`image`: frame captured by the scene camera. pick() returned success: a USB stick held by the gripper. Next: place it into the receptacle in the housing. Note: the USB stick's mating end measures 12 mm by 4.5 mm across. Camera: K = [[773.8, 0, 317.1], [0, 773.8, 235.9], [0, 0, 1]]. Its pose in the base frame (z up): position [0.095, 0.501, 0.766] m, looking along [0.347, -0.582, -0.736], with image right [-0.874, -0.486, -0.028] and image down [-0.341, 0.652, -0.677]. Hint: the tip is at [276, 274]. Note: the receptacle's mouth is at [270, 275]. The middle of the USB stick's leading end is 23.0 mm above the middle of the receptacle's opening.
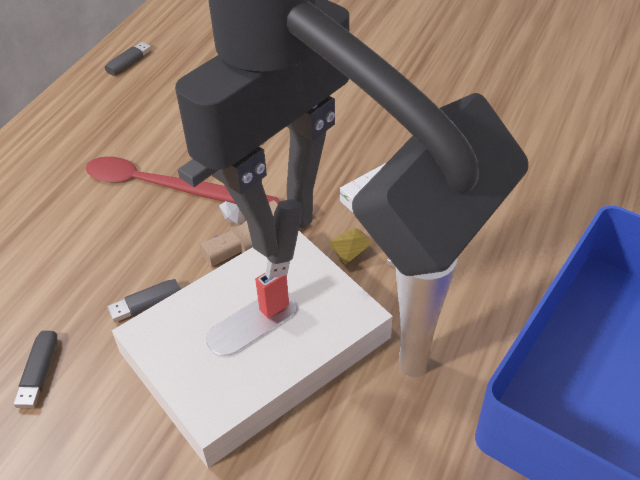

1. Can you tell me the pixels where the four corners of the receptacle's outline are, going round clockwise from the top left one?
[259, 278], [276, 268], [281, 273], [264, 283]
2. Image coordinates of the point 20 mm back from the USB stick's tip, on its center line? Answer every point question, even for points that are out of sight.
[281, 246]
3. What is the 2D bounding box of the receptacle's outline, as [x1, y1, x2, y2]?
[259, 268, 281, 283]
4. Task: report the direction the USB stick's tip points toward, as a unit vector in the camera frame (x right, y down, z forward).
[-0.18, 0.80, 0.57]
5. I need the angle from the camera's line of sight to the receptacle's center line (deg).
40°
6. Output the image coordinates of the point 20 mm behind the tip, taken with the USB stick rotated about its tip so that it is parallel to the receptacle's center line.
[273, 250]
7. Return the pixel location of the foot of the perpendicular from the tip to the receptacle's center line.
[267, 250]
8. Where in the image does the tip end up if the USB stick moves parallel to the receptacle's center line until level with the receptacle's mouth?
[279, 300]
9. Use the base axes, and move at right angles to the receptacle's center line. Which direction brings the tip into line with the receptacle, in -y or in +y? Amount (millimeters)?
-y, 13 mm
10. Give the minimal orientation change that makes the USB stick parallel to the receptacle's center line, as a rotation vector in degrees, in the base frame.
[-16, 5, 0]
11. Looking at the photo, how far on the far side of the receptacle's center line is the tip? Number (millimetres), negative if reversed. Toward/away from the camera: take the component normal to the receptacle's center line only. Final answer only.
-19
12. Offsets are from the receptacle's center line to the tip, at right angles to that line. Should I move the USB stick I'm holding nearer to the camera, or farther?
I should move it farther.
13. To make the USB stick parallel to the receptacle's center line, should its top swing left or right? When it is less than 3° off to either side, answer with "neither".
Left
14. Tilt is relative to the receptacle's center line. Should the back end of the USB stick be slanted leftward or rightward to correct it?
It should be slanted leftward.
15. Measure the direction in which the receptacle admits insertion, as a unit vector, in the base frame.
[0.00, 0.00, -1.00]
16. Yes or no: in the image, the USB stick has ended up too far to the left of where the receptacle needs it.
No
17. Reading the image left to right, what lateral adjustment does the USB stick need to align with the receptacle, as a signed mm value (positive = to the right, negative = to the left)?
-3 mm
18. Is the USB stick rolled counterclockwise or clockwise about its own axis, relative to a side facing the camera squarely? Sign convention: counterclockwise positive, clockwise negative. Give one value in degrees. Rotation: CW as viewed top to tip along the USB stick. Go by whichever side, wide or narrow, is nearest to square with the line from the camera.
35
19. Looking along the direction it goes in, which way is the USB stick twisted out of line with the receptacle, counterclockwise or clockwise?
It's twisted 9° clockwise out of line.
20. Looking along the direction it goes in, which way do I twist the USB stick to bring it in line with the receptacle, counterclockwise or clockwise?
Twist it 9° counterclockwise.
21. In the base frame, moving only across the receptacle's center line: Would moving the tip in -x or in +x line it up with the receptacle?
+x
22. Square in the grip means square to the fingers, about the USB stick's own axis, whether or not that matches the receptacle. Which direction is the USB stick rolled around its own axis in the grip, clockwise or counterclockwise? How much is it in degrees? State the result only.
Clockwise, 19°
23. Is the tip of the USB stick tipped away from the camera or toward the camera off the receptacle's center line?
Toward
